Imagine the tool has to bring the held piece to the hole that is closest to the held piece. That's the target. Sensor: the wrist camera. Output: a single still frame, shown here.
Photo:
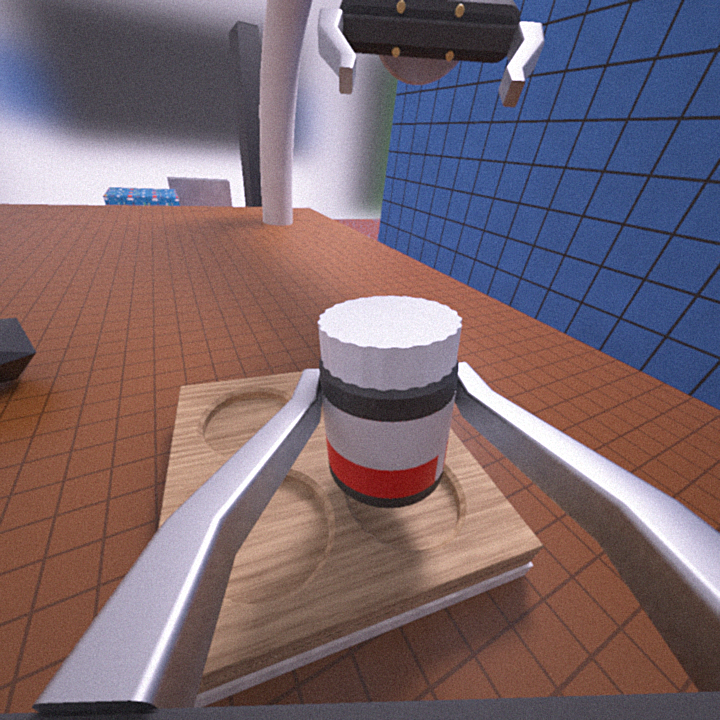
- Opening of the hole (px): (404, 488)
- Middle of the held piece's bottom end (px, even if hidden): (384, 462)
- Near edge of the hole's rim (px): (391, 542)
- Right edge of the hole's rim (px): (461, 508)
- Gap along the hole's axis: 0.0174 m
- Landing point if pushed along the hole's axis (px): (378, 489)
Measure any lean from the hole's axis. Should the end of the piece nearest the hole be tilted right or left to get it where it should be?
left
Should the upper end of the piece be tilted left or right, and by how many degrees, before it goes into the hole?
Right, 8.3 degrees
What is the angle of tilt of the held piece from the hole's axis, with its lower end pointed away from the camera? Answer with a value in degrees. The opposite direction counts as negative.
-2.5
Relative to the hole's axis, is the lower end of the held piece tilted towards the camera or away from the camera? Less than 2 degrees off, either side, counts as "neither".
Towards
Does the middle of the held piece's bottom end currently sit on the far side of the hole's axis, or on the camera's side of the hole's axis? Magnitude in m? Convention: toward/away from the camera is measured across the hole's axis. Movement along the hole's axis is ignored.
0.0043 m to the camera's side
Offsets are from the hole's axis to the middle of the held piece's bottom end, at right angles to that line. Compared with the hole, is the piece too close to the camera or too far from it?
Too close
